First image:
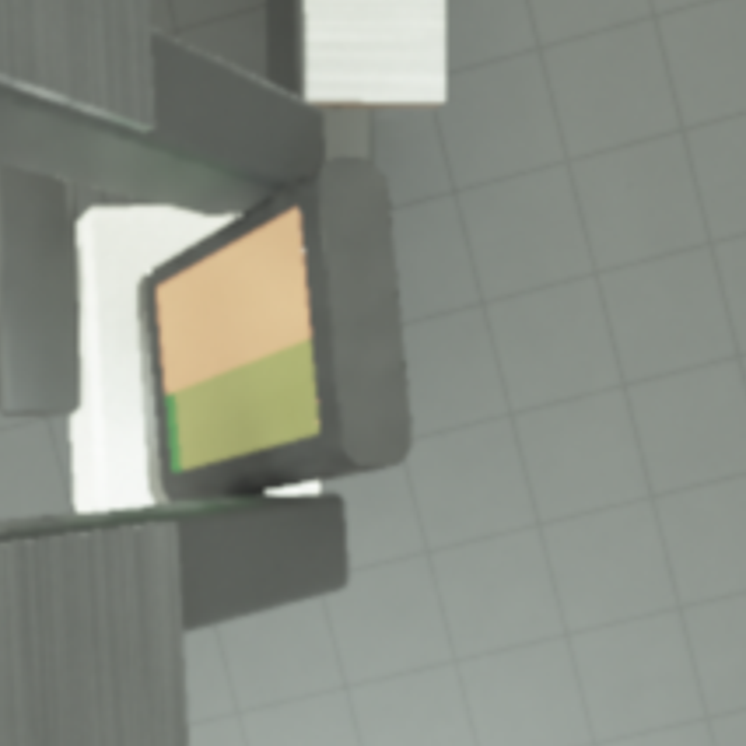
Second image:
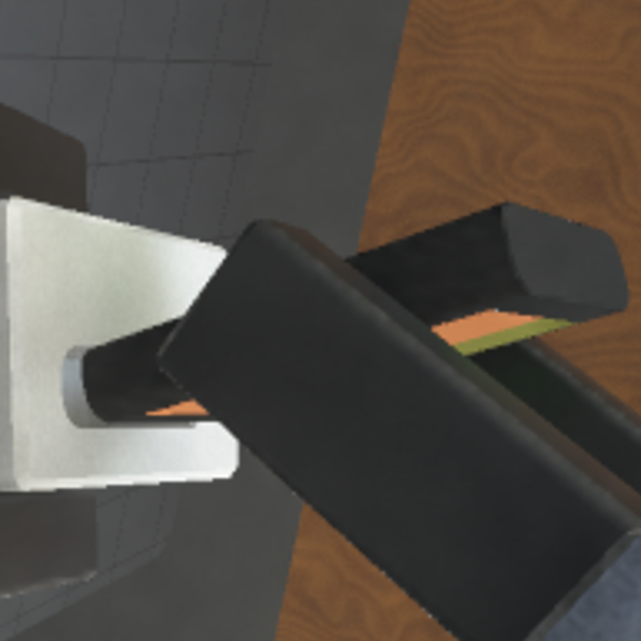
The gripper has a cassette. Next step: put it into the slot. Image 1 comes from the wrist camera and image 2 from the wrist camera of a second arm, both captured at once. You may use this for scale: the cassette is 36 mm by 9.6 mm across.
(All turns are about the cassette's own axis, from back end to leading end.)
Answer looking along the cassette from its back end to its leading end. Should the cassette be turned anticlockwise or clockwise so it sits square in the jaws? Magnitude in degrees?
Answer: 1° anticlockwise
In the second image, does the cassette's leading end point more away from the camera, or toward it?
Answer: away
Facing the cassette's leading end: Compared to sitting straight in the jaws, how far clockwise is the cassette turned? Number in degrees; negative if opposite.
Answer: -1
